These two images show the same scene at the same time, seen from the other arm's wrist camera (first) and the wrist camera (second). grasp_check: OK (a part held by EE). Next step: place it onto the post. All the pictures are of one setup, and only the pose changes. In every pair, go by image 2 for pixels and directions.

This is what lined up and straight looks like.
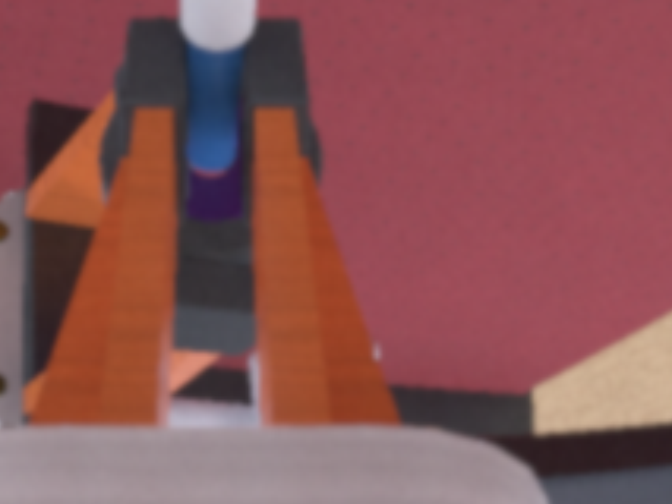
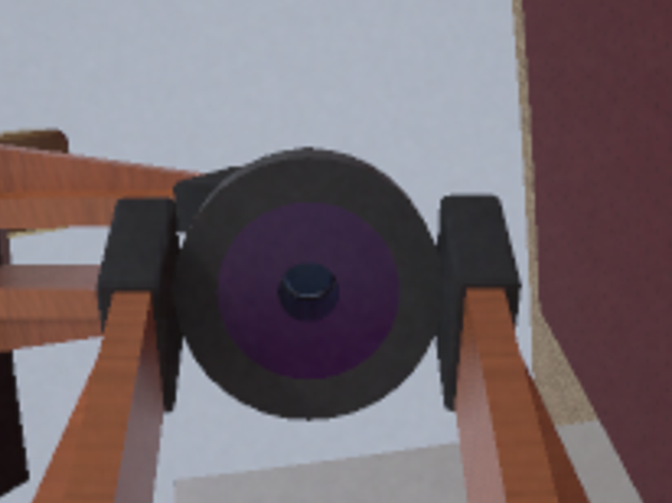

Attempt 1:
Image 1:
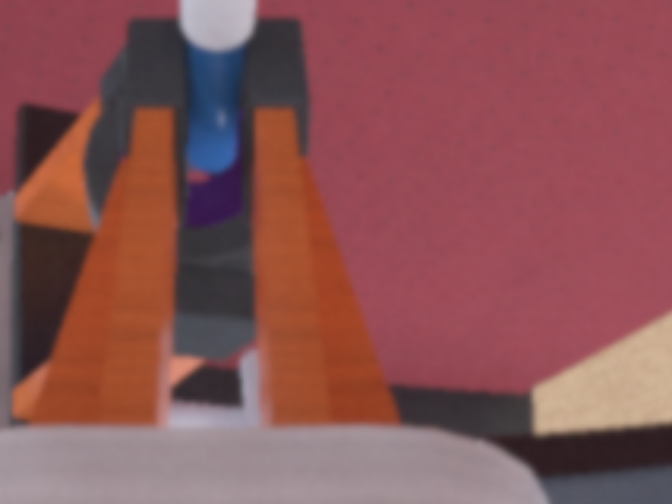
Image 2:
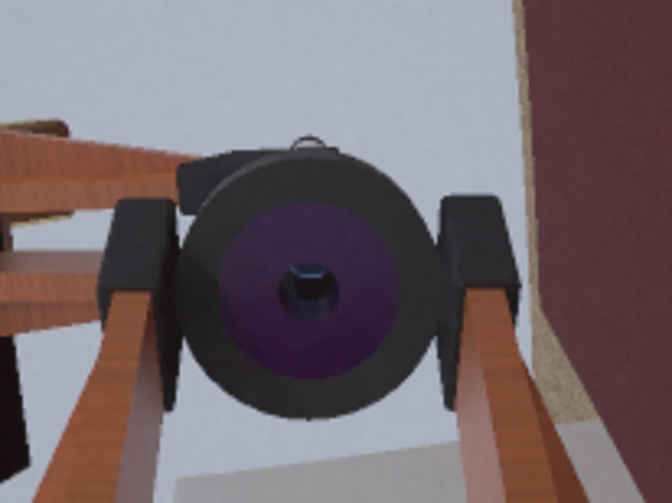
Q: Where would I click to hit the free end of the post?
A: [310, 253]
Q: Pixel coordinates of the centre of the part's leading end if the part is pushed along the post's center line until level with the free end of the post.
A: [308, 271]

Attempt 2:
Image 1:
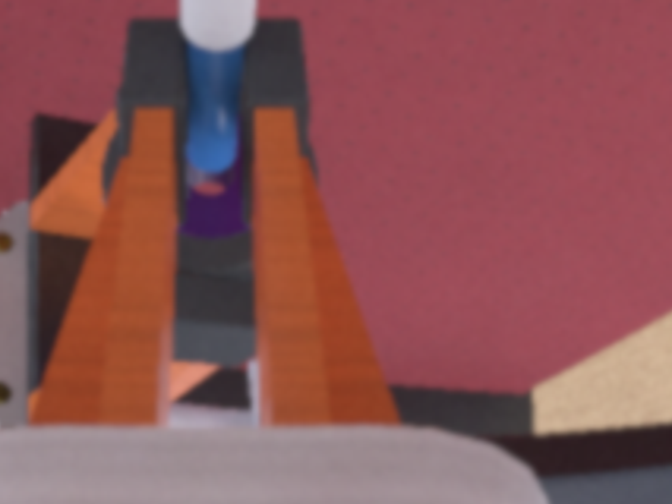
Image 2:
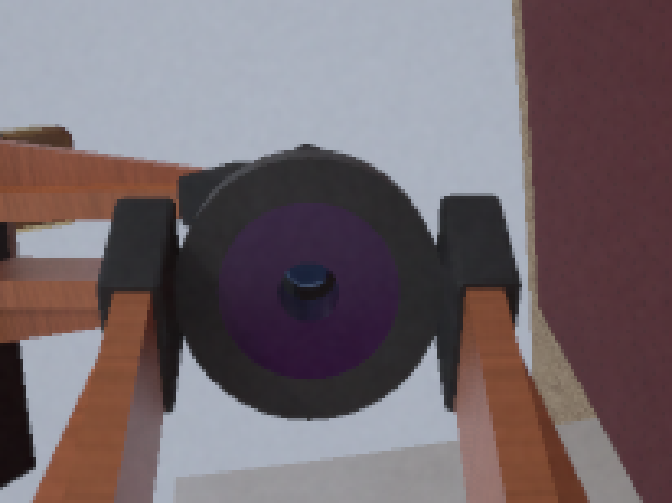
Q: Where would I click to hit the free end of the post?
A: [307, 263]
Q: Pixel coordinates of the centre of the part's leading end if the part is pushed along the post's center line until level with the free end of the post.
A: [308, 263]

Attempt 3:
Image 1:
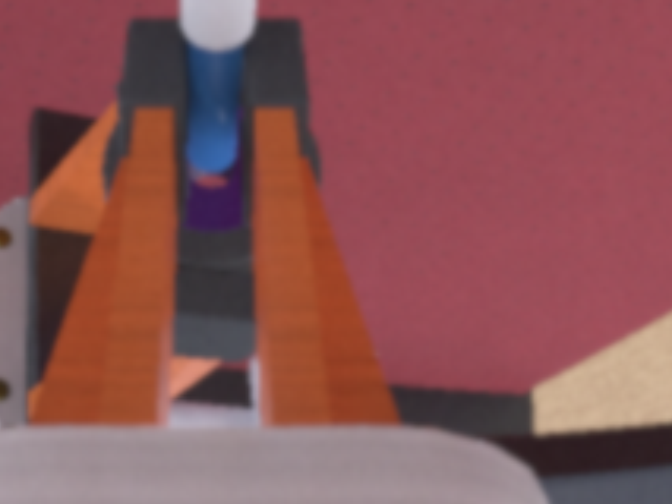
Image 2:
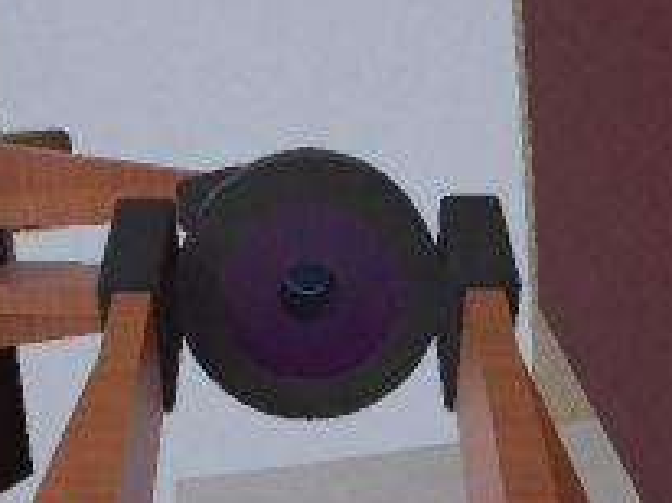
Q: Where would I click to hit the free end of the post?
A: [308, 269]
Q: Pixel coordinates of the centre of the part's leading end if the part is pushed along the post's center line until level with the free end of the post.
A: [308, 267]

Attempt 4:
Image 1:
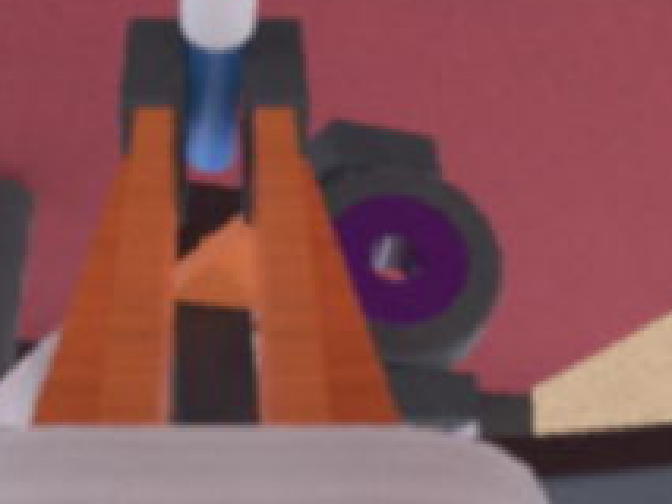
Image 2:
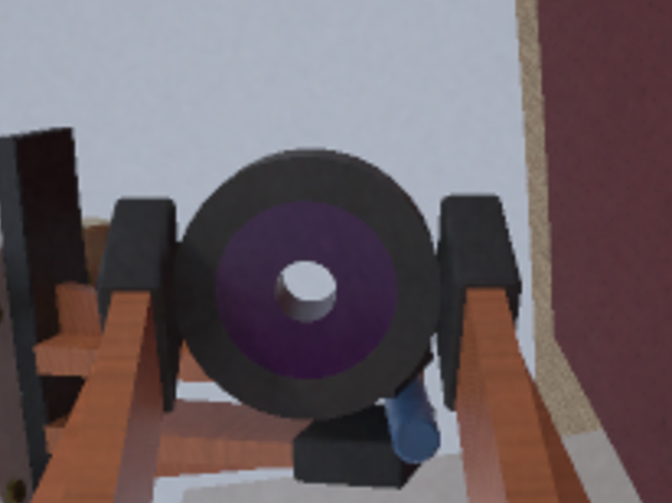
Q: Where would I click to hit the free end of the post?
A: [417, 441]
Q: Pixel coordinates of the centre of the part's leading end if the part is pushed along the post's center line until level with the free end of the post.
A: [311, 260]
